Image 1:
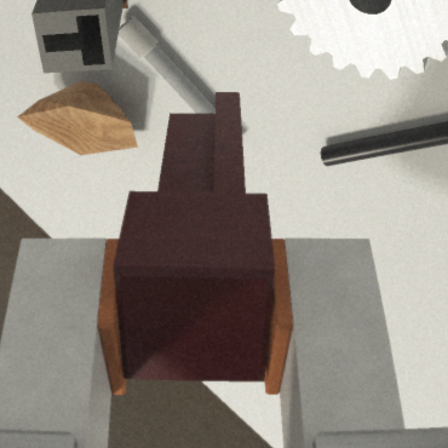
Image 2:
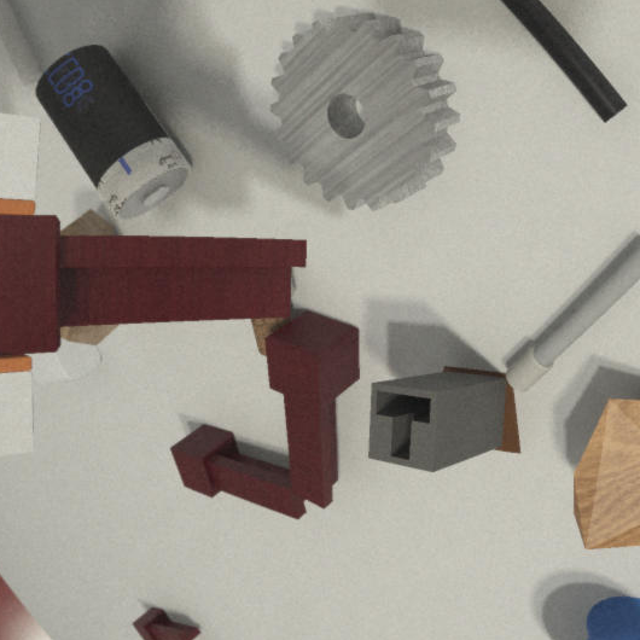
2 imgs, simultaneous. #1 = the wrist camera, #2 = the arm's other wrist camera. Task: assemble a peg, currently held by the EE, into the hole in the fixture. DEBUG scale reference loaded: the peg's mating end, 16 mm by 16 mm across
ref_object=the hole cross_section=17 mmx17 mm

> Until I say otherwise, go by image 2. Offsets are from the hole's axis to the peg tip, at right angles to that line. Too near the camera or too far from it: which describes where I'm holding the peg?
Too near the camera.
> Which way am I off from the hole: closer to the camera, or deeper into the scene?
Closer to the camera.
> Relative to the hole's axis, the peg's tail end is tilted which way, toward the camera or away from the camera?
away
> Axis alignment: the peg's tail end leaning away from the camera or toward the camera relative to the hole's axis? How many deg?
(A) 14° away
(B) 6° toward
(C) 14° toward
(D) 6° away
A
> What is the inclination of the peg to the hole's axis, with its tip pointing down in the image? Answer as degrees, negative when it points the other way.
1
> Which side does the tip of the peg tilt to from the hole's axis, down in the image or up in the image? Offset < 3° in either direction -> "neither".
neither
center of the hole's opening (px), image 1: (72, 41)
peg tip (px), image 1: (204, 123)
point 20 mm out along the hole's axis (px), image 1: (62, 81)
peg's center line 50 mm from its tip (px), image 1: (198, 245)
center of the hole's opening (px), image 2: (401, 426)
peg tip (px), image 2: (284, 278)
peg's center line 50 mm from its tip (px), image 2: (46, 281)
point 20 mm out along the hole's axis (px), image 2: (354, 438)
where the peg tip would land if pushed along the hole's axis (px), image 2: (400, 282)
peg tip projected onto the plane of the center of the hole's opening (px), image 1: (203, 29)
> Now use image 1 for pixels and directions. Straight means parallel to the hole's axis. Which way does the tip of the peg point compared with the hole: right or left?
Right
